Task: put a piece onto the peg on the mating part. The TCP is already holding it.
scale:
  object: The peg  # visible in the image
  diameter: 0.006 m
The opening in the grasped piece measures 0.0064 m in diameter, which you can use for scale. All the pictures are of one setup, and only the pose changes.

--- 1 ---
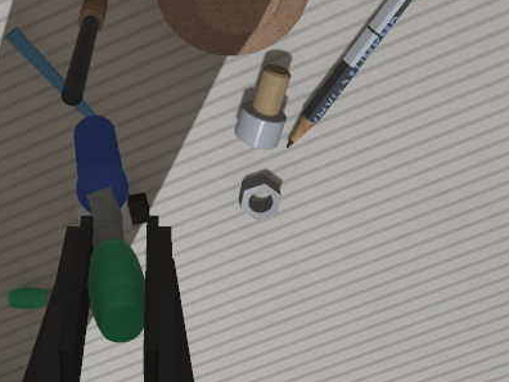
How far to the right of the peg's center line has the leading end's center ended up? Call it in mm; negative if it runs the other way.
+8.1

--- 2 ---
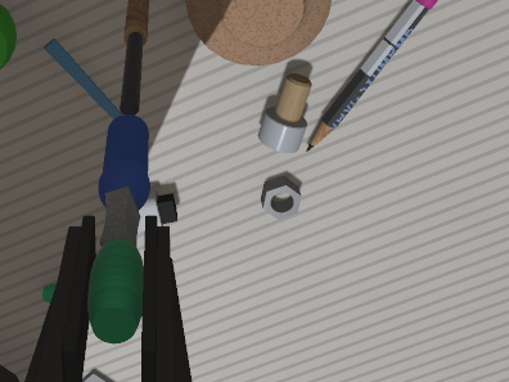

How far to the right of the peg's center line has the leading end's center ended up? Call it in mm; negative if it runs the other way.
+0.2

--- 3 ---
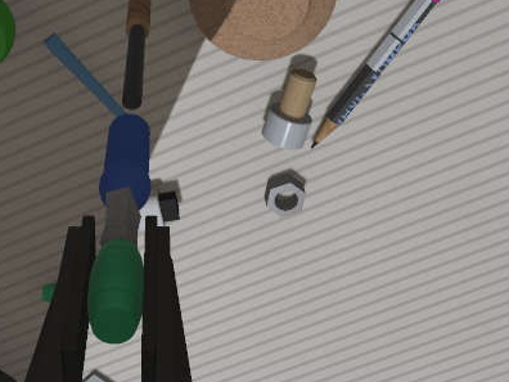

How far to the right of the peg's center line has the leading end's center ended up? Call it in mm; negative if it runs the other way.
0.0

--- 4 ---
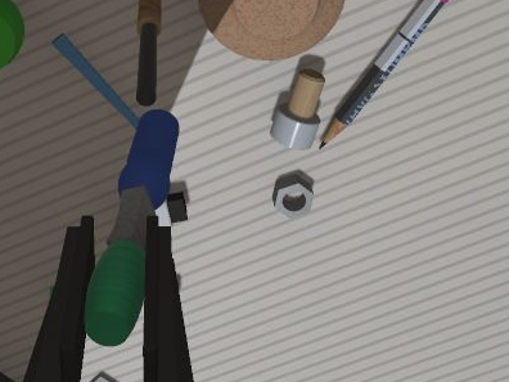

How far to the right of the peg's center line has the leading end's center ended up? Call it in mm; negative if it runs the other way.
+3.8

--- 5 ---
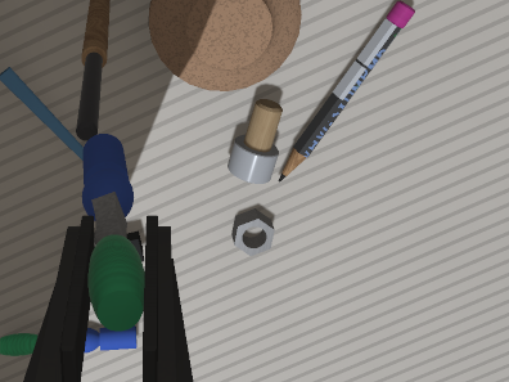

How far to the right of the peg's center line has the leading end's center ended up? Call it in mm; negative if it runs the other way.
+4.9

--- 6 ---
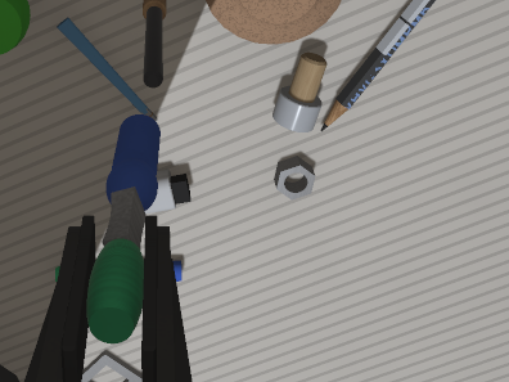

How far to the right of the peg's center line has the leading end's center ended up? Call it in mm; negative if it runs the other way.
-3.2

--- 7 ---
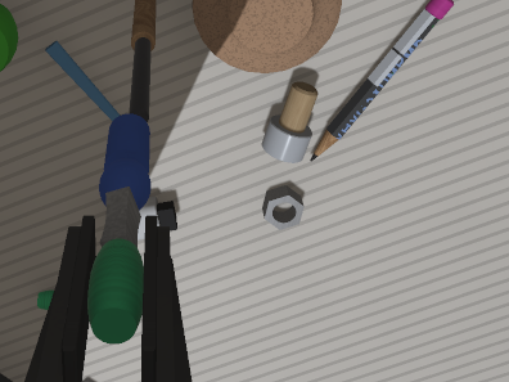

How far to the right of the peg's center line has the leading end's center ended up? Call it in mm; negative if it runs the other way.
-2.4
